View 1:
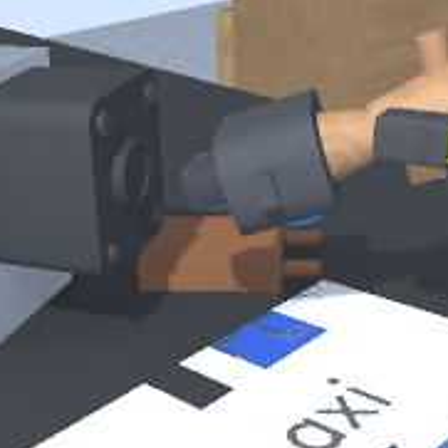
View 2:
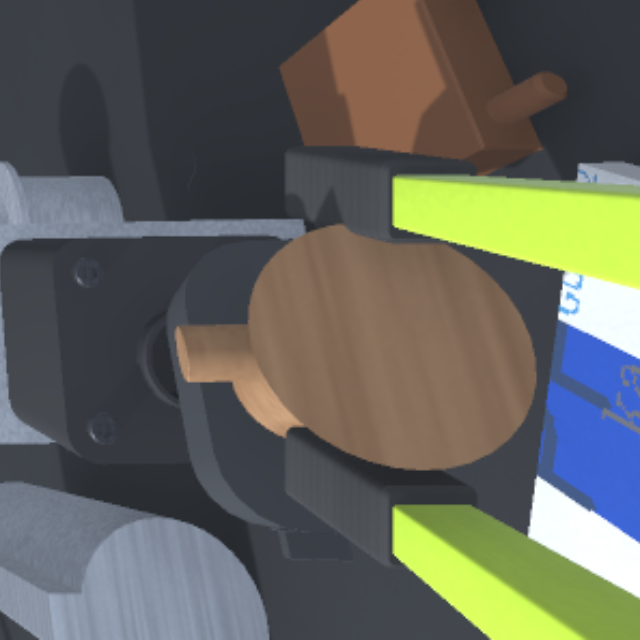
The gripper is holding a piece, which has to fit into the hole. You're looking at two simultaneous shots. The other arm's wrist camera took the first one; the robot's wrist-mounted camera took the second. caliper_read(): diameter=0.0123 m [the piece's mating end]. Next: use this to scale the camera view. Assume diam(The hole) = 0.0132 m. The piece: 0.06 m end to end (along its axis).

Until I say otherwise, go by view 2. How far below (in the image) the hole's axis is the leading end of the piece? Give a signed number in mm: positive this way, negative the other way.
3
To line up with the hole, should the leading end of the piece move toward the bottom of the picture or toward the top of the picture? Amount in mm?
up, 3 mm
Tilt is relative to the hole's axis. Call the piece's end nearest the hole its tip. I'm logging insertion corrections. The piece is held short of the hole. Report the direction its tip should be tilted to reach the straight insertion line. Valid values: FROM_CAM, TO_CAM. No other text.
TO_CAM
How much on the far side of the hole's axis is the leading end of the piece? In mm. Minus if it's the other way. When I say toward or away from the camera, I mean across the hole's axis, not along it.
2
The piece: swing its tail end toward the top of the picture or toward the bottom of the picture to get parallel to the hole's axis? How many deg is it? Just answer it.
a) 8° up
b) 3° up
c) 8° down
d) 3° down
c
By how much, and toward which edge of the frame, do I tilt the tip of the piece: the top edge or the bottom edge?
8° toward the top edge
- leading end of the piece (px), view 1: [187, 188]
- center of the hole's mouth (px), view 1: [137, 174]
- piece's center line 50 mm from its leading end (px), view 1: [429, 116]
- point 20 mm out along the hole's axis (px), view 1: [222, 181]
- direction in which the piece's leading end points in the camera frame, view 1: [-0.90, 0.23, 0.38]
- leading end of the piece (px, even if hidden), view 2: [249, 399]
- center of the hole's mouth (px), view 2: [193, 360]
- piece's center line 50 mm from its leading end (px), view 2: [350, 355]
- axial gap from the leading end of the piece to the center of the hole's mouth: 13 mm
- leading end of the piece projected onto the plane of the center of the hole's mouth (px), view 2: [202, 385]
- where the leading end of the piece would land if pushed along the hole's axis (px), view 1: [130, 184]
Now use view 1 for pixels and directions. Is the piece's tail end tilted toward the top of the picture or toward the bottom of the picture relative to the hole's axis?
up
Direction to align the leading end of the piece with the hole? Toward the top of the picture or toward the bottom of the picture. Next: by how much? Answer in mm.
up, 2 mm
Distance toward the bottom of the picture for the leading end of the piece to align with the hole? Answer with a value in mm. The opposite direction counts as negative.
-2
